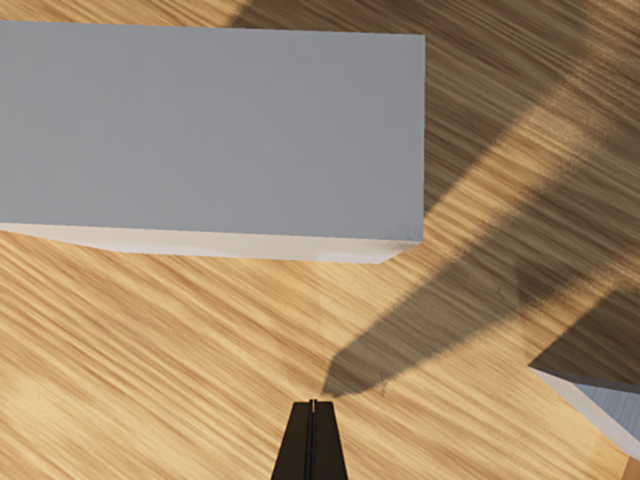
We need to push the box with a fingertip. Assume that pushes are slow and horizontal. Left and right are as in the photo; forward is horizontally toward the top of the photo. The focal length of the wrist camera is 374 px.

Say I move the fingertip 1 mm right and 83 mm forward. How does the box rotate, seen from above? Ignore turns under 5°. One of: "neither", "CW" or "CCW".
CCW
